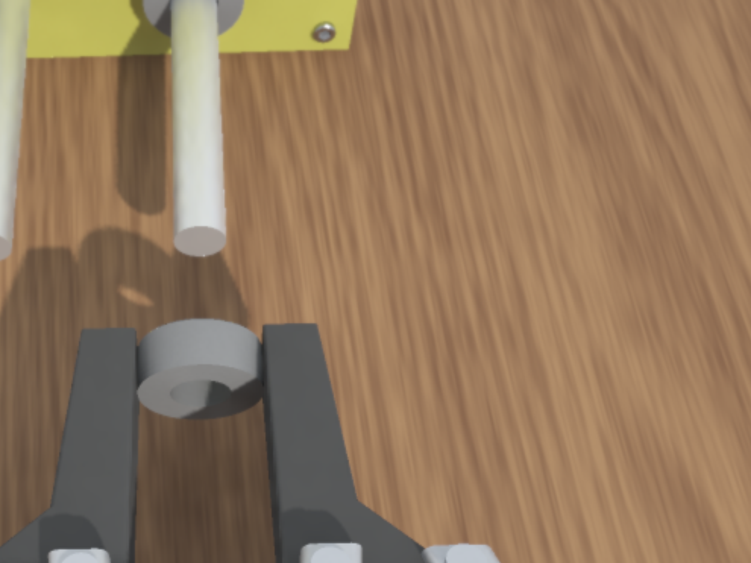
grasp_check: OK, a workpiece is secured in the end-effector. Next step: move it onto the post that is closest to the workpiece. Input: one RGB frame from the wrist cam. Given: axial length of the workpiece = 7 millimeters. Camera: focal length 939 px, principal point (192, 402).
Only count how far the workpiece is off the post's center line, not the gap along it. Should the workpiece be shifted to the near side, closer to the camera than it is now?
No
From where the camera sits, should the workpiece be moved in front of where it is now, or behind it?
behind
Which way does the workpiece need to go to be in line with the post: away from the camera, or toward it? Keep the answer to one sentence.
It needs to go away from the camera.
